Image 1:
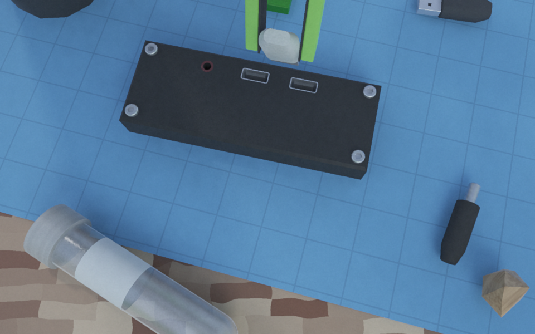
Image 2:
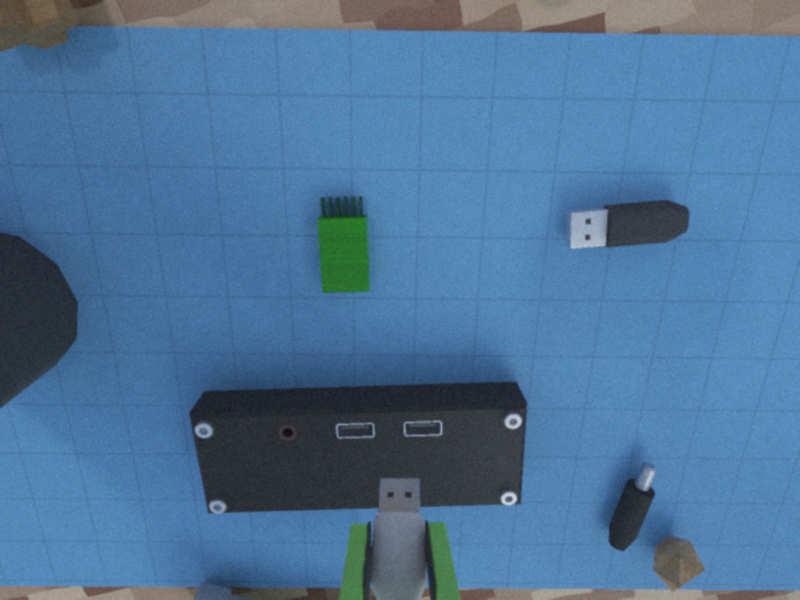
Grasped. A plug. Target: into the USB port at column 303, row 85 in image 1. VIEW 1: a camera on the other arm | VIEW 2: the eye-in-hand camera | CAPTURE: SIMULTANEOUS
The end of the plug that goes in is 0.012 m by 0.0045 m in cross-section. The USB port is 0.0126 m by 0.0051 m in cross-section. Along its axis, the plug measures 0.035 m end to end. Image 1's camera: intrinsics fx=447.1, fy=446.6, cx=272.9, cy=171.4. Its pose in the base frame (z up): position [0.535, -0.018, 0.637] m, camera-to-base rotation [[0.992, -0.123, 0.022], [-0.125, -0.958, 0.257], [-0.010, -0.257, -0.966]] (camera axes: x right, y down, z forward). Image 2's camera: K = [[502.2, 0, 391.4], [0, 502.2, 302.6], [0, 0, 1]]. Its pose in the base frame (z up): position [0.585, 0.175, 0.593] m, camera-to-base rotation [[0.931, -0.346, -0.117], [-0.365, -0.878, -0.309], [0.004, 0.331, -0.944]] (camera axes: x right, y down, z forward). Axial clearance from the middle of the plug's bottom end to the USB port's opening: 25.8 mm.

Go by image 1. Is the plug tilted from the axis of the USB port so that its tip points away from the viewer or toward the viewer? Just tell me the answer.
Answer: away
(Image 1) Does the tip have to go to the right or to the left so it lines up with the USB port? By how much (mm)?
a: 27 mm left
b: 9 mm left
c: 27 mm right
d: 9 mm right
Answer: d
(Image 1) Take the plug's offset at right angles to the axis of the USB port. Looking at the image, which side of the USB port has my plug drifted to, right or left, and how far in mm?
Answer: Left, 9 mm
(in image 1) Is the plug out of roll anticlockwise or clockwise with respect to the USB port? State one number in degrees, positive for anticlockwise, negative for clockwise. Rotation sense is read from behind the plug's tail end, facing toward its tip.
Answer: -1
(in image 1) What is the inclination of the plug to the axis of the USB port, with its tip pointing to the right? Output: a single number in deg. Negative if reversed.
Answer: 5
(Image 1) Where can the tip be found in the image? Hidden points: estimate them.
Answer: (285, 58)
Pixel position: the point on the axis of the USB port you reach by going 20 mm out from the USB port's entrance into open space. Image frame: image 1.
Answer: (306, 64)
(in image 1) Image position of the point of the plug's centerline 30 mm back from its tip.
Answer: (278, 40)
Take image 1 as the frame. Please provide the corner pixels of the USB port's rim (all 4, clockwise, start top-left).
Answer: (291, 77), (317, 82), (315, 92), (289, 87)
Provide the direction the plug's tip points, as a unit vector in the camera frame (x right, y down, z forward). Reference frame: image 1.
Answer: [0.12, -0.04, 0.99]
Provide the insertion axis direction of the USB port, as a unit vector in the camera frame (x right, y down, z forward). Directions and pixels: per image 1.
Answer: [0.01, 0.26, 0.97]
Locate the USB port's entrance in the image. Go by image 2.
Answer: (422, 428)
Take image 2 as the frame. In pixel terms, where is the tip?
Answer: (399, 482)
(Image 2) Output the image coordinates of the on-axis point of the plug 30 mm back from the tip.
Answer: (398, 584)
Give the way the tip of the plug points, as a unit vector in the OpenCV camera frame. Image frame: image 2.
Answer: [0.03, -0.61, 0.79]
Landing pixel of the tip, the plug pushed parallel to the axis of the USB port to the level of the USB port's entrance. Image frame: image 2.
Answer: (398, 433)
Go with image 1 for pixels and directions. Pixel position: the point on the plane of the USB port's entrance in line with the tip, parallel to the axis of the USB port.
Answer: (285, 85)
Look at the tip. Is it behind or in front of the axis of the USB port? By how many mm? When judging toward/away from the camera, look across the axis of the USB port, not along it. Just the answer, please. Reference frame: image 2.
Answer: behind, 1 mm
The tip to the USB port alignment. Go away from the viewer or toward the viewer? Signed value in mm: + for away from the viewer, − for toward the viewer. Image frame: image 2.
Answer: -1
